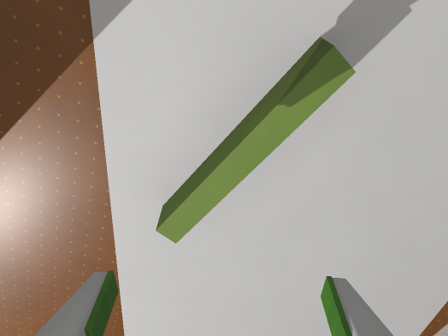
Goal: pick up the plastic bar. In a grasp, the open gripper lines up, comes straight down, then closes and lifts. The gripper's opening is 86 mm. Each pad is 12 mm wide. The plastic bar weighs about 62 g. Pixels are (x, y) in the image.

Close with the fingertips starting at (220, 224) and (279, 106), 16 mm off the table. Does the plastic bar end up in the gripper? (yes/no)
no
